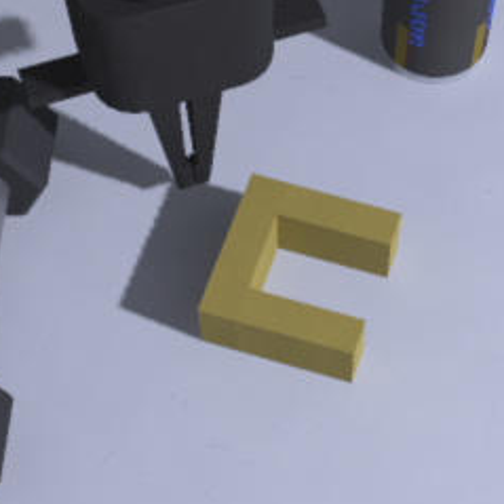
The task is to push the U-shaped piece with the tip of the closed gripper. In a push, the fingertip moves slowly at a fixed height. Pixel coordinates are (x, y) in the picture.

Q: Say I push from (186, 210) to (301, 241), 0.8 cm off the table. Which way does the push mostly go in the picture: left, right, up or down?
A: right

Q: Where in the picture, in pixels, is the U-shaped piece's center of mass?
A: (289, 274)

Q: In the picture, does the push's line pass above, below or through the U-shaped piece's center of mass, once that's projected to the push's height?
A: Above it

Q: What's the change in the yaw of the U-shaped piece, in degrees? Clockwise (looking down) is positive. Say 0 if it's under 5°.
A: 33
